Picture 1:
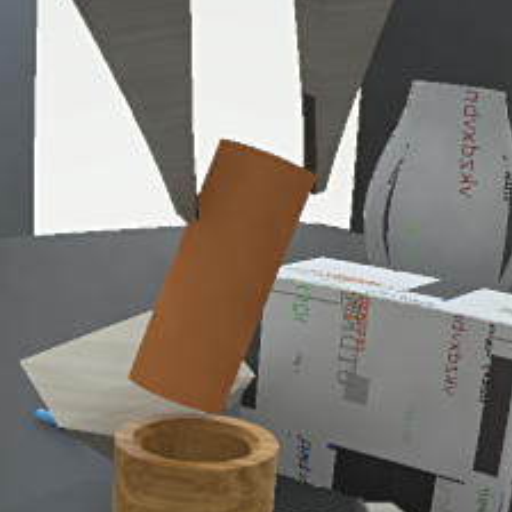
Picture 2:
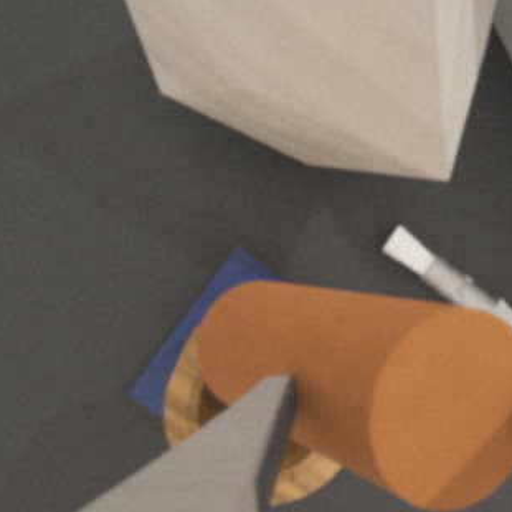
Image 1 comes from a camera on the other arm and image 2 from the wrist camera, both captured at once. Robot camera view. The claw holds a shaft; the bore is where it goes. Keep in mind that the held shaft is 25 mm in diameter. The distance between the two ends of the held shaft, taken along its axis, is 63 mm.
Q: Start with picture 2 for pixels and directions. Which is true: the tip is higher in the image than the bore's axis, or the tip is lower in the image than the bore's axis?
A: higher
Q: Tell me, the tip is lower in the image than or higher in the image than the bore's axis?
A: higher
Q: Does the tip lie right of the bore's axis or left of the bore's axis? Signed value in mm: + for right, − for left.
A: 0.0
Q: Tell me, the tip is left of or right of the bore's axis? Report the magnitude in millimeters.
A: 0.0 mm
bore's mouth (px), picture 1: [196, 439]
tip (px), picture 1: [175, 394]
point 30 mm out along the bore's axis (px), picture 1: [203, 316]
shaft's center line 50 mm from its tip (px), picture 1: [249, 206]
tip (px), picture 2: [262, 347]
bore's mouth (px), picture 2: [264, 414]
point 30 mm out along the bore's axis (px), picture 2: [271, 457]
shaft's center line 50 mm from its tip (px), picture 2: [403, 393]
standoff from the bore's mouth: 6.7 mm
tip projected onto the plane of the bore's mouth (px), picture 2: [261, 342]
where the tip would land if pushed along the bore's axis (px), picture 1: [174, 419]
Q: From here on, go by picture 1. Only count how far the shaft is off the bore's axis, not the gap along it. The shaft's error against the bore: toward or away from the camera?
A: Away
